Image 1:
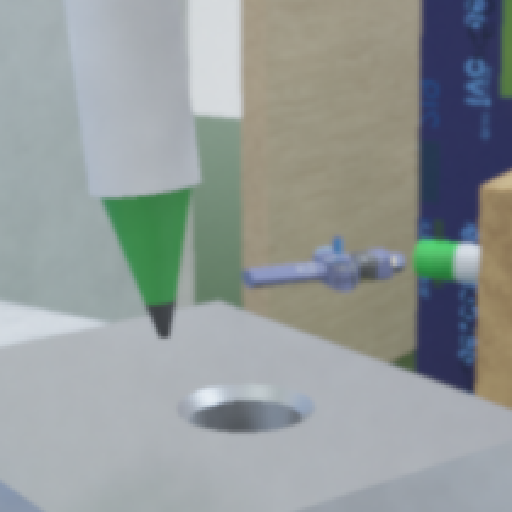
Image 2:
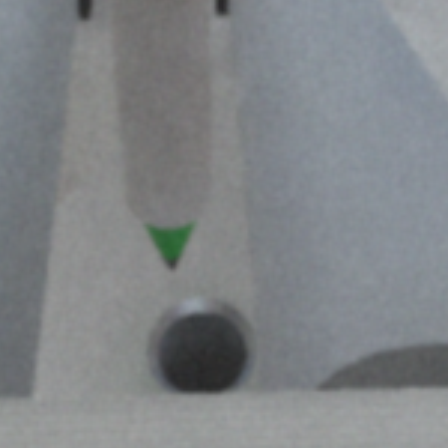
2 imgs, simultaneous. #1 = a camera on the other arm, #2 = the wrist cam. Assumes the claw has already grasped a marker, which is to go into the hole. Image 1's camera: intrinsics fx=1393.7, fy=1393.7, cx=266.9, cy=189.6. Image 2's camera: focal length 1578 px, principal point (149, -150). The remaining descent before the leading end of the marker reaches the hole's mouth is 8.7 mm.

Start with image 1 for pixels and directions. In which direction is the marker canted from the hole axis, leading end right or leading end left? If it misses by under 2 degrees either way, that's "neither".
Right

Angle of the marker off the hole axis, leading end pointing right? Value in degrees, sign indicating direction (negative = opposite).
6

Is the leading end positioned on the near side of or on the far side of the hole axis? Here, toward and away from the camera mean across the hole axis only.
Near side

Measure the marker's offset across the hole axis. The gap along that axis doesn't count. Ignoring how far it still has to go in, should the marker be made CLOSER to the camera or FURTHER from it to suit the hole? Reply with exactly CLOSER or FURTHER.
FURTHER

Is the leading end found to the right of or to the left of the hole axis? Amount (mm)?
Left, 8.9 mm

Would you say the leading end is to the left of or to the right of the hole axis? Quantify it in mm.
Left, 8.9 mm

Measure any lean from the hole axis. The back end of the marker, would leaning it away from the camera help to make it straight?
No

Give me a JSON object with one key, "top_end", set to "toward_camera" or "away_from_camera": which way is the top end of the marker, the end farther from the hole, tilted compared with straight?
{"top_end": "away_from_camera"}

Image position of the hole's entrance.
(245, 407)

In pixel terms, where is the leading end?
(164, 337)

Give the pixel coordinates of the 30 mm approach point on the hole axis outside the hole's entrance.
(242, 143)

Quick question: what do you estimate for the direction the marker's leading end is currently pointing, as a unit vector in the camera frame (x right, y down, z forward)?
[0.11, 0.98, 0.14]

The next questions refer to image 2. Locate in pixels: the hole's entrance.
(202, 348)

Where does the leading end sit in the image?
(171, 266)

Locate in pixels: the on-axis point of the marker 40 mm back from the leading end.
(162, 73)

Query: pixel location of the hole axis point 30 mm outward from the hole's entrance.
(193, 240)

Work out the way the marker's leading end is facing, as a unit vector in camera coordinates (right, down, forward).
[0.04, 0.76, 0.64]

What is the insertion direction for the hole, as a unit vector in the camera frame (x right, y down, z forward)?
[0.06, 0.68, 0.73]

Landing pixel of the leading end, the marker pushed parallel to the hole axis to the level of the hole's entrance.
(174, 296)

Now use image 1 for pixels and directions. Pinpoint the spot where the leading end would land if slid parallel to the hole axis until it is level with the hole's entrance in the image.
(166, 412)

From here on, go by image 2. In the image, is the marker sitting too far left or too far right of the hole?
Left
